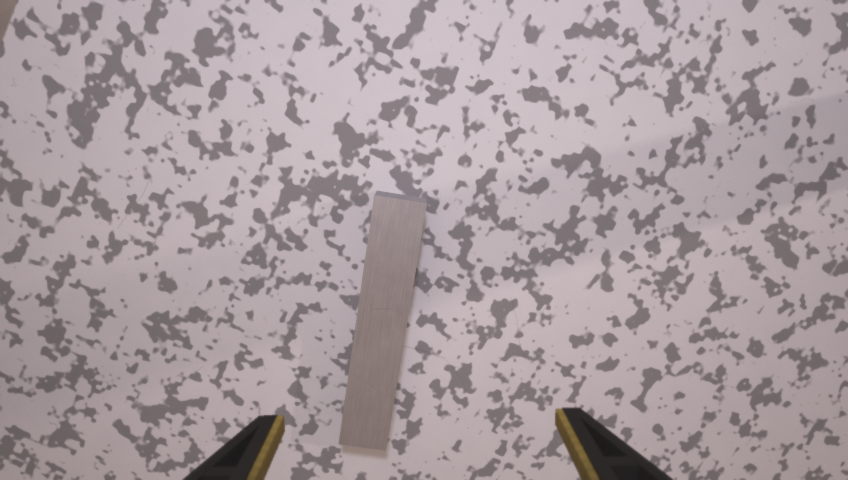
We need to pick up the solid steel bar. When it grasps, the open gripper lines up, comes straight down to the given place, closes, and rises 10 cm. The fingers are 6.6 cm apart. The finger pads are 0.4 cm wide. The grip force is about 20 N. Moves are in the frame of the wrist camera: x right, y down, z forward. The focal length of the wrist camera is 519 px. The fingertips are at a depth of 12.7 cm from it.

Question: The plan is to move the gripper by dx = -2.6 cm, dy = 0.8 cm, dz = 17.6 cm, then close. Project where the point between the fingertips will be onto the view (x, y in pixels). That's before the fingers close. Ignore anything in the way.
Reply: (377, 329)

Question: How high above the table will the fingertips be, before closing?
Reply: 1.3 cm

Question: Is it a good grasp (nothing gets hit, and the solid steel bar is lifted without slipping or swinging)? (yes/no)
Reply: yes

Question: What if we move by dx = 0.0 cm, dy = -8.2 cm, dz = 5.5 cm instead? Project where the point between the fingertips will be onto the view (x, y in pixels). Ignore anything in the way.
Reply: (421, 131)
